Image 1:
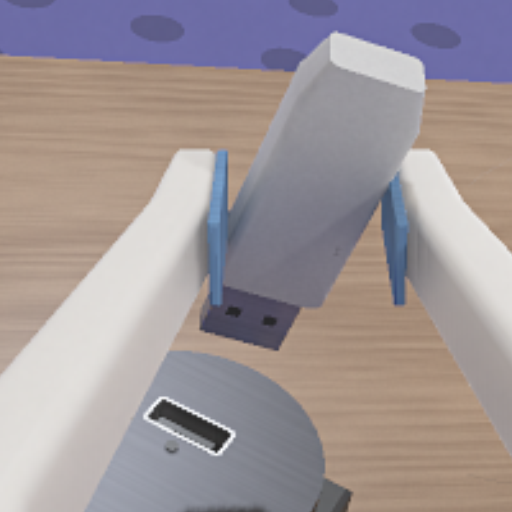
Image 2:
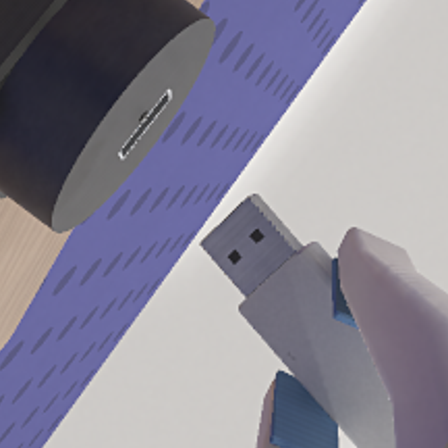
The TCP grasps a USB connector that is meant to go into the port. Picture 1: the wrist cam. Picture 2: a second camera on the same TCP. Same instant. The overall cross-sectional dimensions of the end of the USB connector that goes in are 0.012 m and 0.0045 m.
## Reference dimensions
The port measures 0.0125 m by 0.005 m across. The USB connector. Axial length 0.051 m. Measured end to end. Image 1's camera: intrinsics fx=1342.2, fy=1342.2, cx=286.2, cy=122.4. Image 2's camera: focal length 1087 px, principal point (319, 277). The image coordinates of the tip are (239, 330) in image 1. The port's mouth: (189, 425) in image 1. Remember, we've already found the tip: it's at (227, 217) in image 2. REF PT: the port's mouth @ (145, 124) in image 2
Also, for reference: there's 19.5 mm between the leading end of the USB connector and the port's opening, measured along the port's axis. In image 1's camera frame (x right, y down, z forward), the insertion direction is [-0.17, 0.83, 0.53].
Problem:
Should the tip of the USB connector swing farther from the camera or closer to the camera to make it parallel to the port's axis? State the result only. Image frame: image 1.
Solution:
closer
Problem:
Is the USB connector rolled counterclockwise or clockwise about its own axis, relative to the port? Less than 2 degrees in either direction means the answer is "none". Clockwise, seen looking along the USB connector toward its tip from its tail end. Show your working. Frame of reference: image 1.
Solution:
Across its tip, its midline runs from (199, 319) to (278, 340)
Matched to the port, that would run from (204, 307) to (273, 354)
So it's rolled about 27° counterclockwise
So: counterclockwise
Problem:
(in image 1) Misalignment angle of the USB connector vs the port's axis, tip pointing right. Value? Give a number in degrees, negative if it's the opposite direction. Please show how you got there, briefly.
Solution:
Tip at (239, 330)
50 mm back along its center line: (374, 67)
If it were straight, that would be at (300, 28)
The difference has a component of 79.2 px right
At about 8.15 px/mm, that's 79.2 / 8.15 = 9.7 mm
Its tail end leans asin(9.7 / 50) = 11° that way, so its tip points left
So: -11
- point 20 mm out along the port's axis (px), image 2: (244, 198)
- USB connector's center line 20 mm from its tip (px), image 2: (307, 310)
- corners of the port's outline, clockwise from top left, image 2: (168, 90), (169, 98), (123, 157), (120, 151)
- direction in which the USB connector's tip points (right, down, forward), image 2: [-0.66, -0.75, 0.03]
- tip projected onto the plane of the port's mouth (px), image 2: (132, 146)
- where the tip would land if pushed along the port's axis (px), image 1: (219, 426)
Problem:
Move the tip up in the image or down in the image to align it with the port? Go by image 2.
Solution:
up
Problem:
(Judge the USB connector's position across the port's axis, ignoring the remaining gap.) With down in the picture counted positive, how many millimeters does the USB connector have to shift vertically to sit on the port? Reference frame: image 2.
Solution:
-4.1 mm
